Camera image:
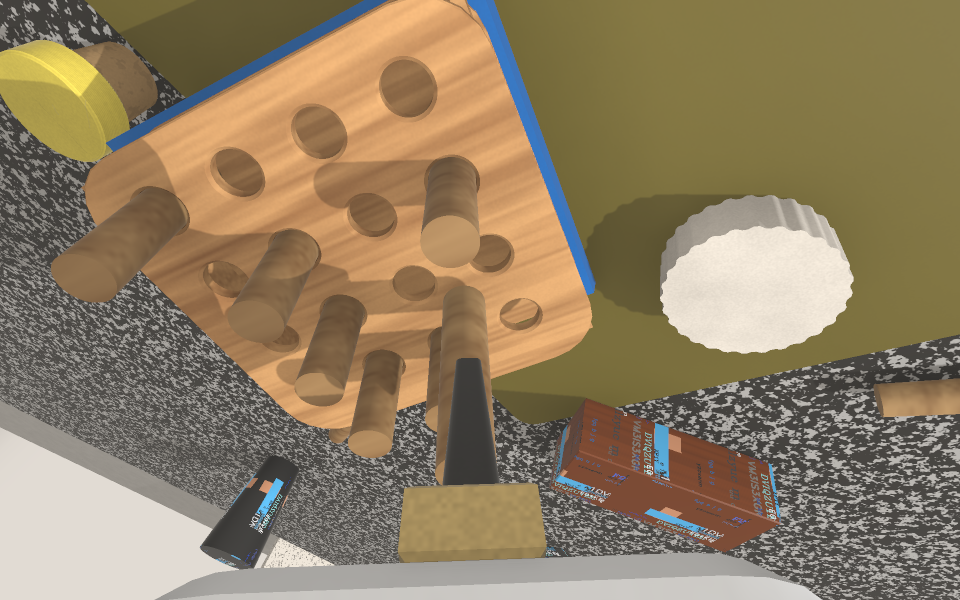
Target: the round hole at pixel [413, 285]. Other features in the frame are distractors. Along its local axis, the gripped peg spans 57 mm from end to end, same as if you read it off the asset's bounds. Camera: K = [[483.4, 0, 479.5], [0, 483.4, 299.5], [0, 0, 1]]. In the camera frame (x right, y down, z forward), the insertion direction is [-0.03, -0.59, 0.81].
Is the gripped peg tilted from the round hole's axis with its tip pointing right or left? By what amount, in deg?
0°
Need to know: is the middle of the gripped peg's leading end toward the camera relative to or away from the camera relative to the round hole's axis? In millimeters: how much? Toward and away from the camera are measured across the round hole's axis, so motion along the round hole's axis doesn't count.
1 mm away
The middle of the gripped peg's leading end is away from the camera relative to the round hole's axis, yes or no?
Yes
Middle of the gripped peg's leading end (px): (464, 302)
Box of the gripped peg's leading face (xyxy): [443, 285, 485, 319]
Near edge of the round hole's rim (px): (414, 267)
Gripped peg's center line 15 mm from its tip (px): (464, 335)
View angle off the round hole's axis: 35°
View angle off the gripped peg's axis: 36°
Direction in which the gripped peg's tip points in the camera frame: [-0.03, -0.59, 0.81]
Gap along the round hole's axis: 5 mm
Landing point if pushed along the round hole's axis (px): (463, 292)
